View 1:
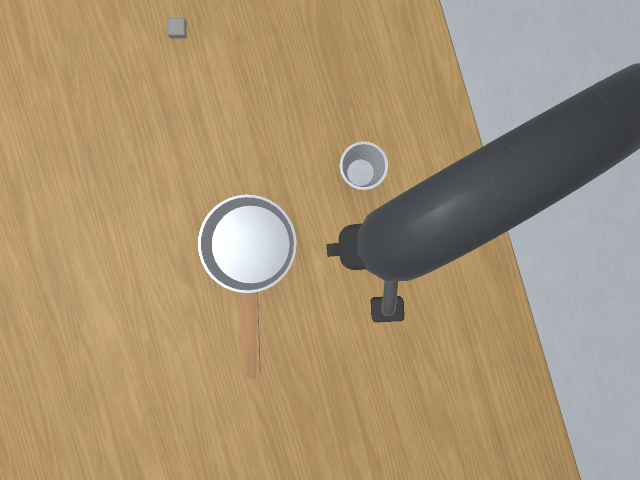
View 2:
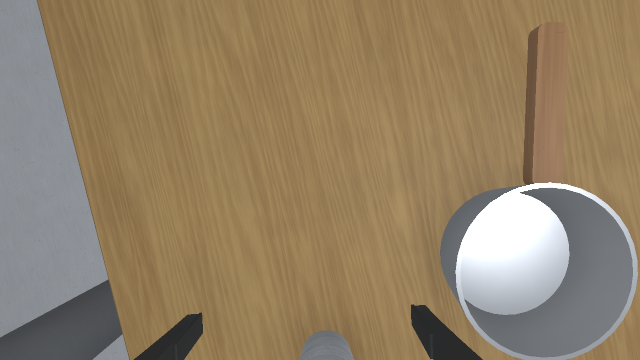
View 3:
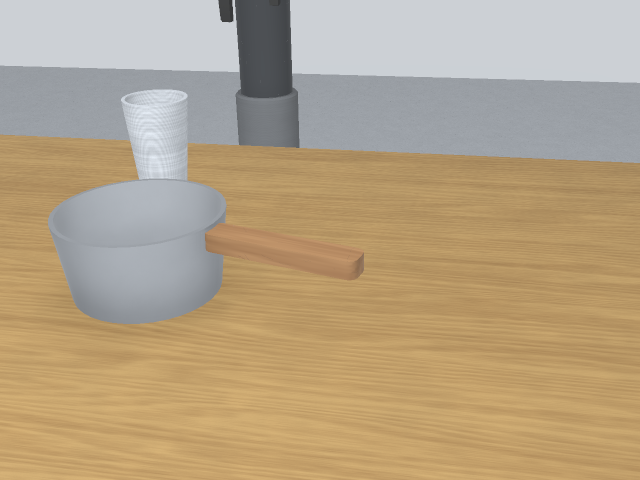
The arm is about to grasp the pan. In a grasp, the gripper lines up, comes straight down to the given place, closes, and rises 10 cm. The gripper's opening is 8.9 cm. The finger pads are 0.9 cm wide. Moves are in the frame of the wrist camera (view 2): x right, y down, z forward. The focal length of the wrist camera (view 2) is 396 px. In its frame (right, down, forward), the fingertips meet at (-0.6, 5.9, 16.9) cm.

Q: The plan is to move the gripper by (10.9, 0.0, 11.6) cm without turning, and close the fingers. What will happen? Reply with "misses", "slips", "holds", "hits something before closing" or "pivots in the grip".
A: misses

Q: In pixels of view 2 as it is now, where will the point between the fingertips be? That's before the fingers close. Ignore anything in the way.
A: (463, 262)

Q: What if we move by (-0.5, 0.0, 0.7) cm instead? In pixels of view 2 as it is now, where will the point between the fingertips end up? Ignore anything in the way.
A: (294, 312)

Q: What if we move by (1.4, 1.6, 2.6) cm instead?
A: (337, 332)

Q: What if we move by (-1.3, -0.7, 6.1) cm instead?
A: (288, 270)

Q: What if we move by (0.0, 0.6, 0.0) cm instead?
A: (306, 332)
